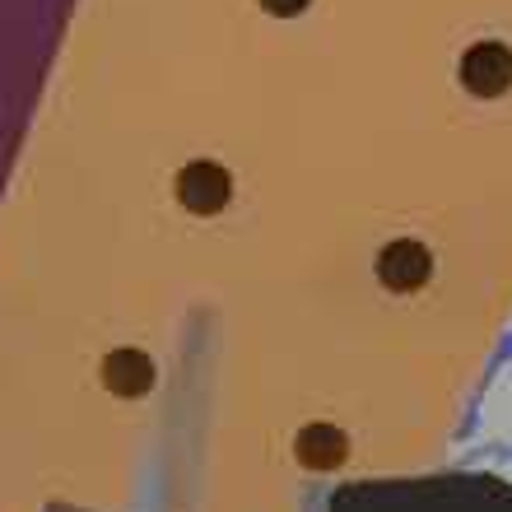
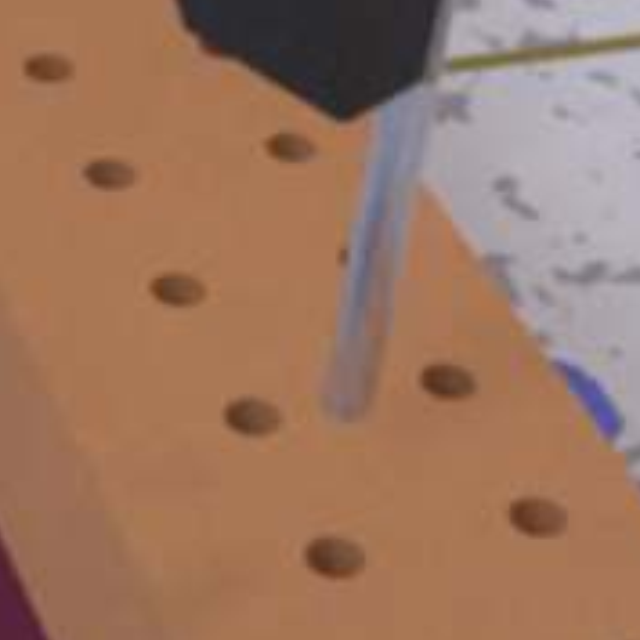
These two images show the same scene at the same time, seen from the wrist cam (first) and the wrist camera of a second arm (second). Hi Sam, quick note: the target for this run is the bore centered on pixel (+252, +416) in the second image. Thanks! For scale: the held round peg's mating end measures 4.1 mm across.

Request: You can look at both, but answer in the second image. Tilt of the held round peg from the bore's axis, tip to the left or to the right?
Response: Left
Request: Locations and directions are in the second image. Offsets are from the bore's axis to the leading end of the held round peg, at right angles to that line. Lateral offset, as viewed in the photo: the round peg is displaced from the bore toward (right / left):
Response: Right
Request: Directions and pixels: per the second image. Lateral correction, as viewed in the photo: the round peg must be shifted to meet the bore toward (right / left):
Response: Left
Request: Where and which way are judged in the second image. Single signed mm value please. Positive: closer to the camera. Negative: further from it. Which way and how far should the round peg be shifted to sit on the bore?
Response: -6
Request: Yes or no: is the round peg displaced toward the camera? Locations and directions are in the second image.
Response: Yes
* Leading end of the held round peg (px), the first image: (202, 326)
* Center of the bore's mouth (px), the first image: (203, 187)
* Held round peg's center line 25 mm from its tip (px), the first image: (171, 479)
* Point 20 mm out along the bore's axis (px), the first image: (178, 259)
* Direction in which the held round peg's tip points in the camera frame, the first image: [0.05, -0.10, 0.99]
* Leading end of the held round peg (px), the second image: (346, 404)
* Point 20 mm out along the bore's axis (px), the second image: (276, 214)
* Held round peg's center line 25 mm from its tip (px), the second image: (398, 143)
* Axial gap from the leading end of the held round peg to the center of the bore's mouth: 7 mm
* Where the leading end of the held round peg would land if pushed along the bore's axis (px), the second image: (336, 475)
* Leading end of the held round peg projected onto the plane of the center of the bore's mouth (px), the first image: (209, 297)
